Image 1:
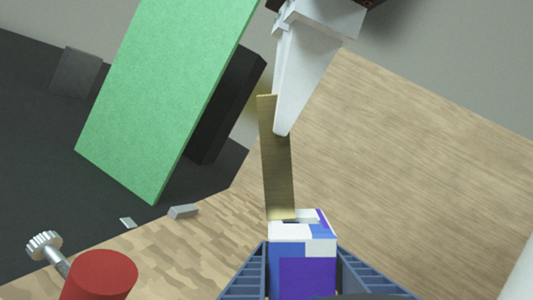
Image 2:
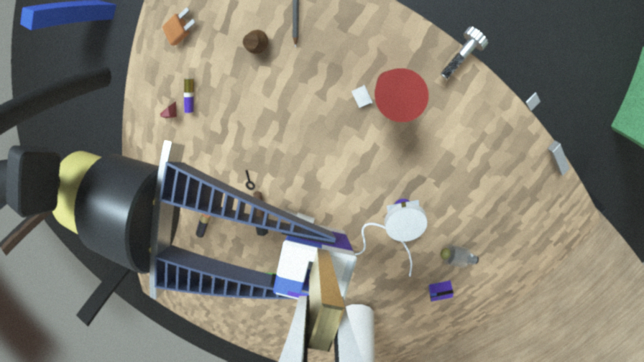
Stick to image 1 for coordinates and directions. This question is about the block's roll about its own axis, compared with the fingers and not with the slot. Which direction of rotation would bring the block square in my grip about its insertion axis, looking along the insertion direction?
Counterclockwise

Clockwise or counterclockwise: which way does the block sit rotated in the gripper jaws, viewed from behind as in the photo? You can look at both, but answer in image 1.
Clockwise

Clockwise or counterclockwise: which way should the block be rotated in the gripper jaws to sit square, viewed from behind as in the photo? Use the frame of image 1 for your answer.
Counterclockwise

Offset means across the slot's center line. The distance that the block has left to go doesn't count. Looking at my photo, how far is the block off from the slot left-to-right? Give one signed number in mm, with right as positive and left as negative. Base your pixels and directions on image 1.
-11.2 mm

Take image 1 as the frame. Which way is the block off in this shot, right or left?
It's off to the left.

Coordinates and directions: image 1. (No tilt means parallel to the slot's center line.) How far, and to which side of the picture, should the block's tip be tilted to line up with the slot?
5° to the left
